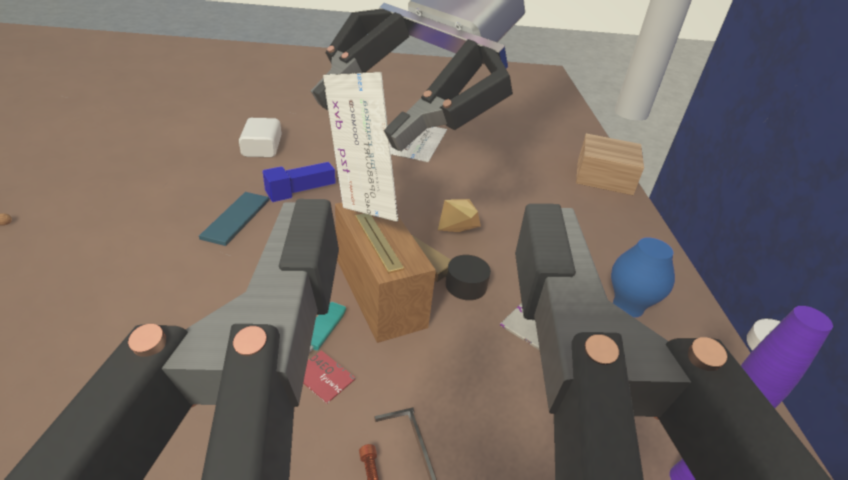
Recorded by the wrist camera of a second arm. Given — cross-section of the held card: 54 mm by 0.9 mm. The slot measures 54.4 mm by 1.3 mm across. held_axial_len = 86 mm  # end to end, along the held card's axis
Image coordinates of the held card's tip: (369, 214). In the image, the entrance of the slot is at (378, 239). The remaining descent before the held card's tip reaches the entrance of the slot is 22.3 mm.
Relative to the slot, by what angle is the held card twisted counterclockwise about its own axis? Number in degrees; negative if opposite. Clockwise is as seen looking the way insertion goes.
21
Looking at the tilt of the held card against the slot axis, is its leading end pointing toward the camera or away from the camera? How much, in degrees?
toward, 17°
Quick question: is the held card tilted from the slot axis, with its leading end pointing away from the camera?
no
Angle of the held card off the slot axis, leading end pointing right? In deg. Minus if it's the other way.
8
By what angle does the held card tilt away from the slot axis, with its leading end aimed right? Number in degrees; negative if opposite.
8
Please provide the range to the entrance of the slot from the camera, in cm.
34.1 cm
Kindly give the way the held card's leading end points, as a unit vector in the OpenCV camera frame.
[0.09, 0.93, 0.36]
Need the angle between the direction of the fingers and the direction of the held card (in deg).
58°
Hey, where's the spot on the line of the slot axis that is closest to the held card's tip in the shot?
(379, 212)
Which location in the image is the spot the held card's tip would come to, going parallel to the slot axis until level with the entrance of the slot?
(368, 241)
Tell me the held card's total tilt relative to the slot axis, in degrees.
19°
